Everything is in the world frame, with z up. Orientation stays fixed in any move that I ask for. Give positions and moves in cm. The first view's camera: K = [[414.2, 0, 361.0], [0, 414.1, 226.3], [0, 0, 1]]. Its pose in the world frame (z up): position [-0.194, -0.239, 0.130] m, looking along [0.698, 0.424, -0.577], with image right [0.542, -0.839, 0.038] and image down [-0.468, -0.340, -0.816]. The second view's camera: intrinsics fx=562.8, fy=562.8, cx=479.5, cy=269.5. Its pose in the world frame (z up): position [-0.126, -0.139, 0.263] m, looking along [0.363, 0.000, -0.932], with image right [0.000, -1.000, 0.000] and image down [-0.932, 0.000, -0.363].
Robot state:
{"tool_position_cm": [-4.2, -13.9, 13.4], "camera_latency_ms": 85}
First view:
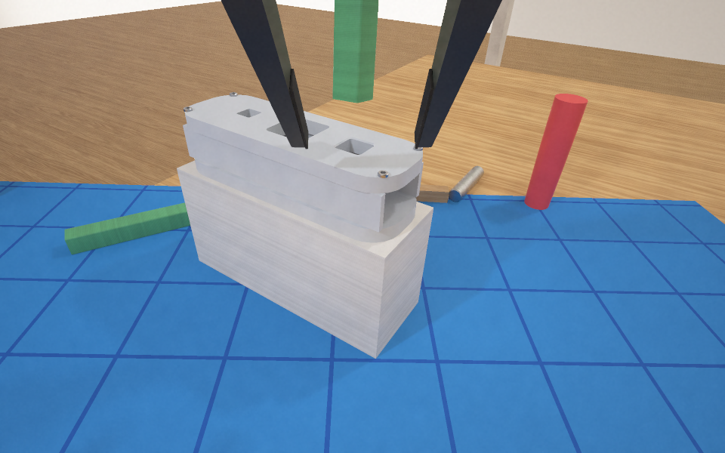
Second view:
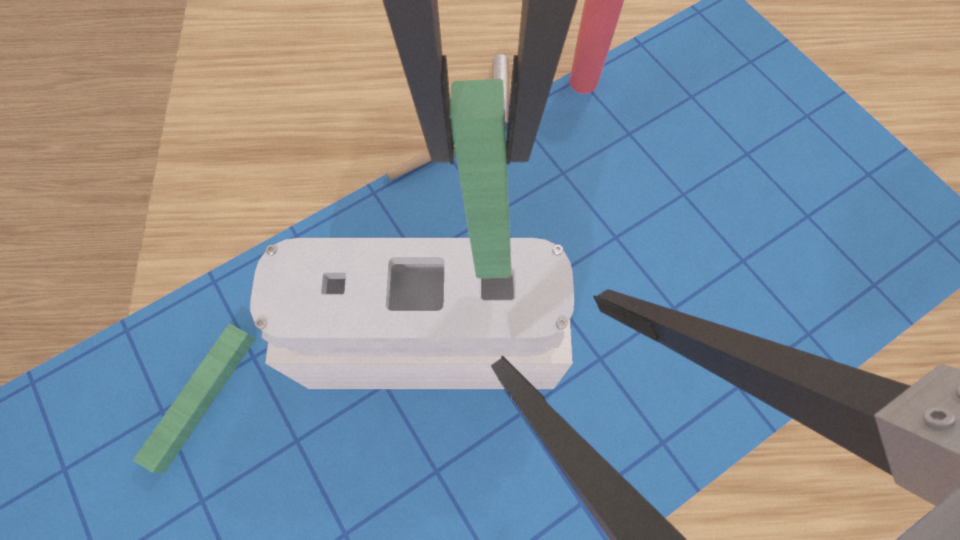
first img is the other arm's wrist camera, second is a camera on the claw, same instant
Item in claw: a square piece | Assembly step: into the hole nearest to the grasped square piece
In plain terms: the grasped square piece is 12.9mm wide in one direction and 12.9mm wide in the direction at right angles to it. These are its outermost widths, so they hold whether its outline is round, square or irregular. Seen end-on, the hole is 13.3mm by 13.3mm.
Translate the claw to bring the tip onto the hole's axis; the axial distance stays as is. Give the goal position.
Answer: [-4.3, -14.1, 13.4]
